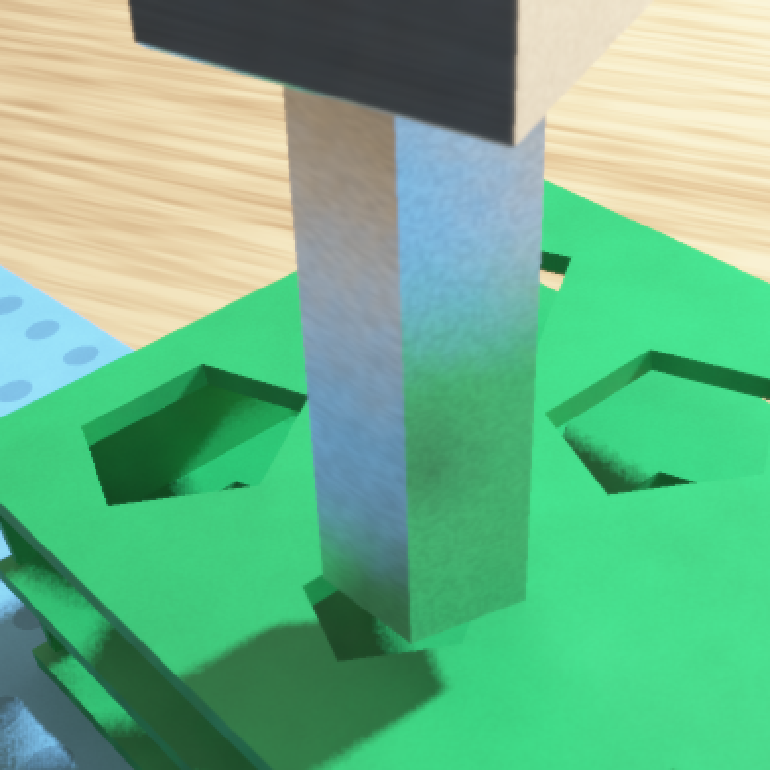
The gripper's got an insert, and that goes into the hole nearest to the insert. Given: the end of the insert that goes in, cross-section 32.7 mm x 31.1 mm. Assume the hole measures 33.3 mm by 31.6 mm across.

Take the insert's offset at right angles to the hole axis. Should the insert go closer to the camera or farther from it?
Farther
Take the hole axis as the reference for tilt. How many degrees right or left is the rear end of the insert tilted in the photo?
7° right.
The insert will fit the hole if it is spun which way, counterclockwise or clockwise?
clockwise
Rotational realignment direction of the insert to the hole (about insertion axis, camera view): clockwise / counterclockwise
clockwise
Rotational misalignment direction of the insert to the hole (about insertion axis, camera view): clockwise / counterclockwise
counterclockwise
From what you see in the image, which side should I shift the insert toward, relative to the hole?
The left
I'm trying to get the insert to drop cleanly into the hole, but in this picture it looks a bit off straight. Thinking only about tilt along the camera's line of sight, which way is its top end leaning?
Toward the camera
